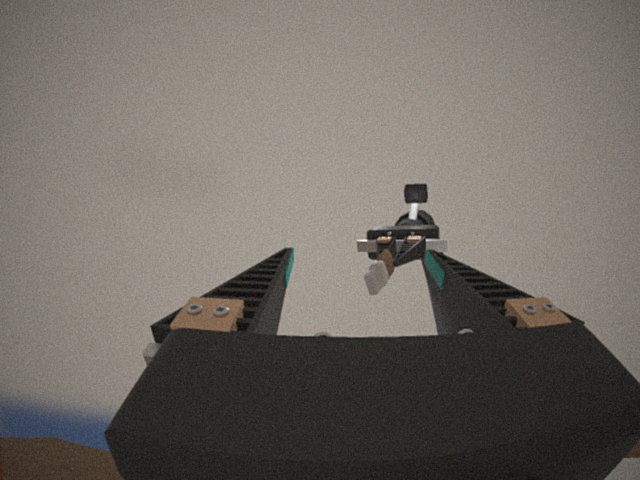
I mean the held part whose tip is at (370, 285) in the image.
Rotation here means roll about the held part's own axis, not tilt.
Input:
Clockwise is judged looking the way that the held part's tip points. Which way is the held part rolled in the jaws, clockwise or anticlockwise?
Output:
clockwise
